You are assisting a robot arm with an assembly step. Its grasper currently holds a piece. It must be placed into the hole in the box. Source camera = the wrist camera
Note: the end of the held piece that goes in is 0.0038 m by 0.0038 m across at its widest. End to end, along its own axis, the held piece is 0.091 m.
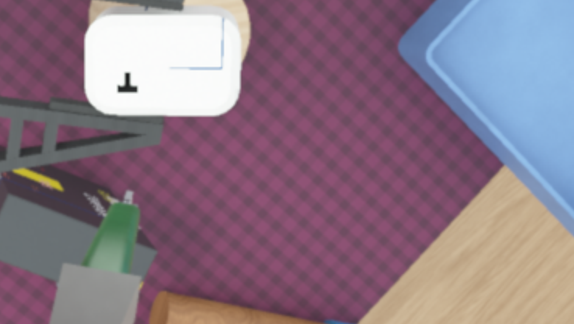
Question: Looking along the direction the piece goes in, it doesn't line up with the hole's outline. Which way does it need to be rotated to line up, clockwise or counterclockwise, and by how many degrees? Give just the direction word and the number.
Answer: counterclockwise 8

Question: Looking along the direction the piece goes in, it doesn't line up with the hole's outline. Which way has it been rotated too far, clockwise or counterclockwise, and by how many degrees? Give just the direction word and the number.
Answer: clockwise 8
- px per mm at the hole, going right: 5.2
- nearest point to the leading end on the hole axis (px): (125, 88)
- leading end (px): (128, 200)
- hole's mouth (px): (127, 82)

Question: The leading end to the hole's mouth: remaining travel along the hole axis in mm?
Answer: Hard to tell from nearly end-on: roughly 0 to 20 mm. A look from the side would settle it.

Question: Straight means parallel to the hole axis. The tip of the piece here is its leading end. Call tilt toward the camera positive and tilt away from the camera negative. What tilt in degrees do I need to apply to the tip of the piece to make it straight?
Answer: +2°

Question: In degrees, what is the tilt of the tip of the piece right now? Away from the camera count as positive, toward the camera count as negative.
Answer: +2°

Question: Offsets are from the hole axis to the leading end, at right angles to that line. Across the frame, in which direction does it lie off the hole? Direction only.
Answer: right
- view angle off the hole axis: 12°
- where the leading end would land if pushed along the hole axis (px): (130, 191)

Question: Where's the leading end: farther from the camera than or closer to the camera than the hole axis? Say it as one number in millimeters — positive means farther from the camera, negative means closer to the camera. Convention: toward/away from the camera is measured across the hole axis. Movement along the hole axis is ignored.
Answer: 21
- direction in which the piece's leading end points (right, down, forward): [0.17, -0.22, 0.96]

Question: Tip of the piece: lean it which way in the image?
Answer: Left

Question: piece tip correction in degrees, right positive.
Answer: -2
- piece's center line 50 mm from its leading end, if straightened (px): (104, 306)
